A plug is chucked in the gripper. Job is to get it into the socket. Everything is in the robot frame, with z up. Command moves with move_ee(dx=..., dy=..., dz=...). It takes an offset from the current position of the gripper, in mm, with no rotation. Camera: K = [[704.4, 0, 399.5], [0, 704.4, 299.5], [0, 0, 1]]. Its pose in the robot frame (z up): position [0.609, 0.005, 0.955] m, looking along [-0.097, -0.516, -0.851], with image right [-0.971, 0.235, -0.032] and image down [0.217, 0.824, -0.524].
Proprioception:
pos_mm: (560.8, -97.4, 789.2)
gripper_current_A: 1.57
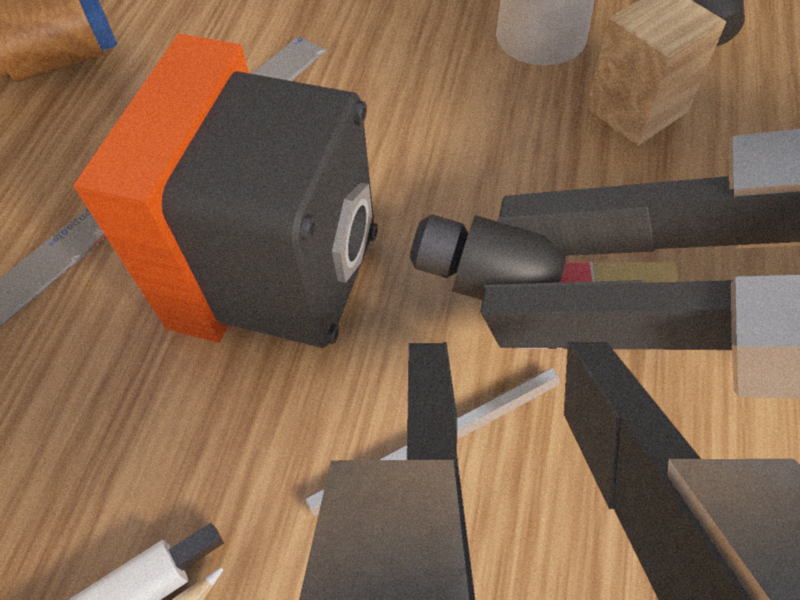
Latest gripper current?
1.57 A
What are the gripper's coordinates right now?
(560.8, -97.4, 789.2)
